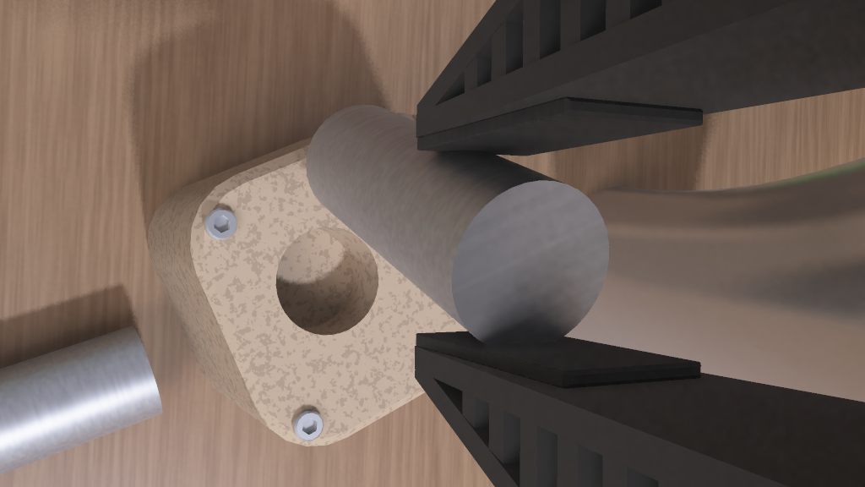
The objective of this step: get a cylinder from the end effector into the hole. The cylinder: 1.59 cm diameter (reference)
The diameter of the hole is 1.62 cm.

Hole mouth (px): [328, 280]
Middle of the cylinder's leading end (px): [362, 162]
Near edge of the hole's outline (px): [276, 283]
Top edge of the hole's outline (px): [327, 226]
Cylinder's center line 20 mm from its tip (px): [417, 197]
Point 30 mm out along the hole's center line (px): [416, 294]
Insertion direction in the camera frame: [-0.46, -0.01, 0.89]
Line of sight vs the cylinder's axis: 22 deg
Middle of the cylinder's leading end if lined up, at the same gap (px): [358, 285]
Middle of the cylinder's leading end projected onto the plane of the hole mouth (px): [332, 168]

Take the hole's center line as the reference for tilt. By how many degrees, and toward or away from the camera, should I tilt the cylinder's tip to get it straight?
3 degrees, toward the camera.

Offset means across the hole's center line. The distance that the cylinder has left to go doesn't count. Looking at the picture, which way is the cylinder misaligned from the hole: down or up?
Up
